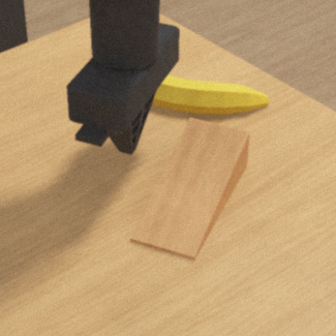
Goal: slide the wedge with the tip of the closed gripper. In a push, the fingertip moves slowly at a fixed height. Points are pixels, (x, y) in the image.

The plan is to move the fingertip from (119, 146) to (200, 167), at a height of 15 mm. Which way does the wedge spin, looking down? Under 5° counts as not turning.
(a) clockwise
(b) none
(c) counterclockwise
a
